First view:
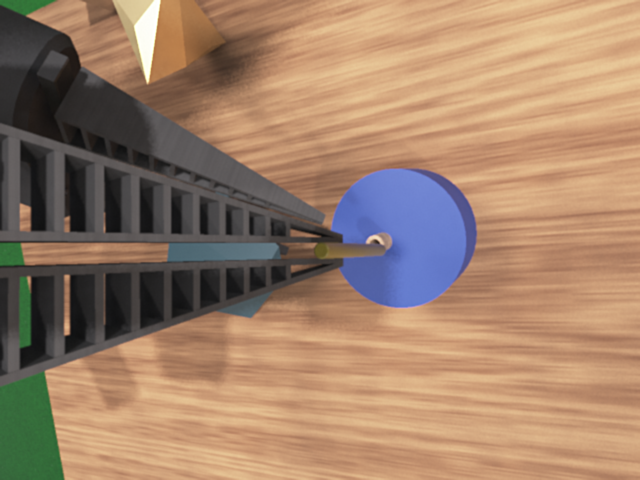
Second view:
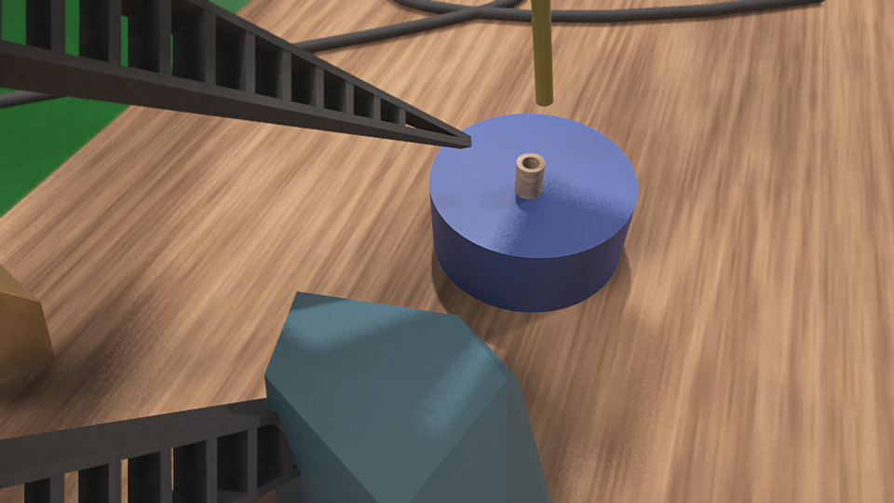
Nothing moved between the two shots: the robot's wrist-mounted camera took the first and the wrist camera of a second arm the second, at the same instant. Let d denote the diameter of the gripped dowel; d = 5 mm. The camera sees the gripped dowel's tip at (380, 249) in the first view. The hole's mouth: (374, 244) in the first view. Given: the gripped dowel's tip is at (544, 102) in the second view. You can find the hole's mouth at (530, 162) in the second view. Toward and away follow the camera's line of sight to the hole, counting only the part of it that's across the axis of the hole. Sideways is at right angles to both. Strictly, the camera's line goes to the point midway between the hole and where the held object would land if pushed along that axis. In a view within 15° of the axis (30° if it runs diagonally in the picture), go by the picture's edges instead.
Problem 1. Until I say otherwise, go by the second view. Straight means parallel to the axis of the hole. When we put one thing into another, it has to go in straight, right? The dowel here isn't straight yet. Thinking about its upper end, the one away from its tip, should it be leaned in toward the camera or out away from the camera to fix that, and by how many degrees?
In toward the camera, 5.8 degrees.

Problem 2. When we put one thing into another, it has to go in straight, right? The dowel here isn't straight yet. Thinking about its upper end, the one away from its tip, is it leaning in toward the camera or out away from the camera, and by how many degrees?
Out away from the camera, 5.8 degrees.

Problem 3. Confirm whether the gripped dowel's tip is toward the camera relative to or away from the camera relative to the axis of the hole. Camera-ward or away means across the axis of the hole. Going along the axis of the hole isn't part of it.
away

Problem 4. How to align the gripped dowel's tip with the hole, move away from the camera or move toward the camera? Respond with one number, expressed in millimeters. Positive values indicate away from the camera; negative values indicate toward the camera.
-8

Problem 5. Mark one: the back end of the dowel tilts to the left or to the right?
left

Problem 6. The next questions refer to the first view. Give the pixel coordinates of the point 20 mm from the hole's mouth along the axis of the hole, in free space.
(357, 252)

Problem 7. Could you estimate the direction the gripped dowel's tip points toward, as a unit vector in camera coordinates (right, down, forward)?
[0.41, 0.02, 0.91]

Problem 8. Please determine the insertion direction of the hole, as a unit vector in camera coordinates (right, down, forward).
[0.46, -0.14, 0.88]

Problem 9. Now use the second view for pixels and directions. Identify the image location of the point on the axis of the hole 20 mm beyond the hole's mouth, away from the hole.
(536, 107)

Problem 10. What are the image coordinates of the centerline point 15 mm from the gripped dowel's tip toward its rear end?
(542, 53)

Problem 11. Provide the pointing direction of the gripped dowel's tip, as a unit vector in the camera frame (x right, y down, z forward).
[0.14, 0.73, 0.67]

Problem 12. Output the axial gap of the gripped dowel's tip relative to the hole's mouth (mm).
16 mm

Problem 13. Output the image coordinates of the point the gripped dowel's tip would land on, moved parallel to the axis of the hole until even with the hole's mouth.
(540, 145)

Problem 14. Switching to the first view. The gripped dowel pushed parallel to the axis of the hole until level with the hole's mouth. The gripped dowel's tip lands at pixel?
(392, 244)
